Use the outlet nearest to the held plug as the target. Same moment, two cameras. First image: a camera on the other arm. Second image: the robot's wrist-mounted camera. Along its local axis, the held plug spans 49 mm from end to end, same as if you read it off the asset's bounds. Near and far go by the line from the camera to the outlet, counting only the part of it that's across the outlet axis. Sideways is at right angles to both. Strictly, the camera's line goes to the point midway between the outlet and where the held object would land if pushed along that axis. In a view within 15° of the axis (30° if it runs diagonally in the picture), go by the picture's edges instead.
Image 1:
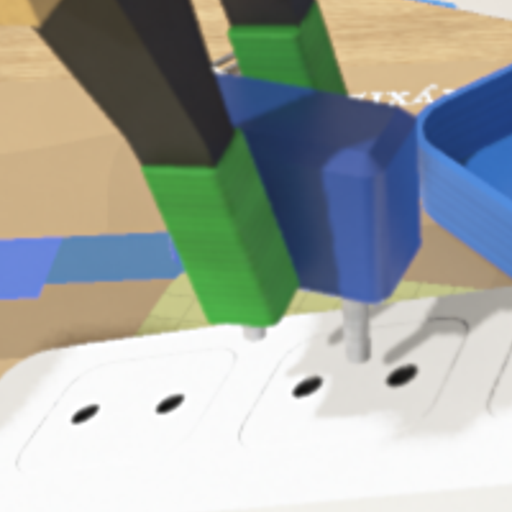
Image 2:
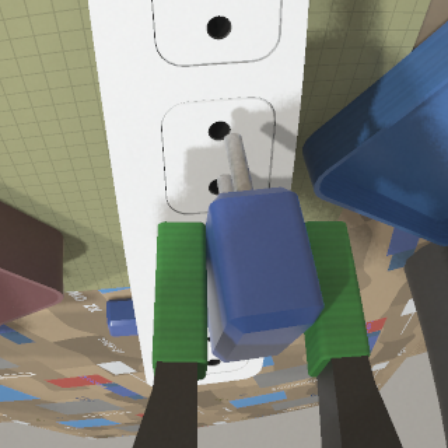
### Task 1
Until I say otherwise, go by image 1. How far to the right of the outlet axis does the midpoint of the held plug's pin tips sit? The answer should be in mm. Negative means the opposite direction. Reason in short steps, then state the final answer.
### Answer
Tip at (306, 346), outlet at (354, 381)
Gap along the axis ≈ 7.9 mm
Pushed straight in, it lands at (325, 381)
Its miss has a component of 25.2 px left
Scale that way ≈ 5.9 px/mm
Offset = 25.2 / 5.9 = 4.3 mm
Answer: -4.3
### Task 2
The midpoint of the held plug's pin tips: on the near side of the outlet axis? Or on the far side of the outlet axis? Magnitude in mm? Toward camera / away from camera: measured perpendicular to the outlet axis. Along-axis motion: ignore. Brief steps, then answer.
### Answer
Image 1: tip at (306, 346), outlet at (354, 381)
Image 2: tip at (228, 158), outlet at (219, 160)
Let g be the gap along the axis, d the offset away from image 1's camera, and s the offset to the right in image 1
s ≈ -4.3 mm
In image 1 it looks 9.1 mm out along the axis: 0.86 g + 0.52 d = 9.1
In image 2 it looks 2.3 mm across the axis (right is positive): 0.91 d + 0.41 s = 2.3
Solving: g = 7.9 mm, d = 4.5 mm
Answer: far side, 4.5 mm
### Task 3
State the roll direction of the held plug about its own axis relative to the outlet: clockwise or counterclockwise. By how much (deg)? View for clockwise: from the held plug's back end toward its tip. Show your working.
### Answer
Across its tip, its midline runs from (244, 333) to (370, 360)
Matched to the outlet, that would run from (243, 334) to (370, 359)
So it's rolled about 1° clockwise
Answer: clockwise, 1°
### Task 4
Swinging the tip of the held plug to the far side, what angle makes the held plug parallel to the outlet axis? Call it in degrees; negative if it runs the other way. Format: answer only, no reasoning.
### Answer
-13
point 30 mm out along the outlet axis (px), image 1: (280, 243)
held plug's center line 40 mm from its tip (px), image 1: (289, 155)
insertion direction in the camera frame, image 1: [0.33, 0.81, 0.49]
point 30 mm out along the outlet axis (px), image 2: (240, 235)
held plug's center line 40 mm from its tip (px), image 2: (257, 309)
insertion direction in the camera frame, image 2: [-0.07, -0.62, 0.78]
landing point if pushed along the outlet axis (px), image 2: (222, 141)
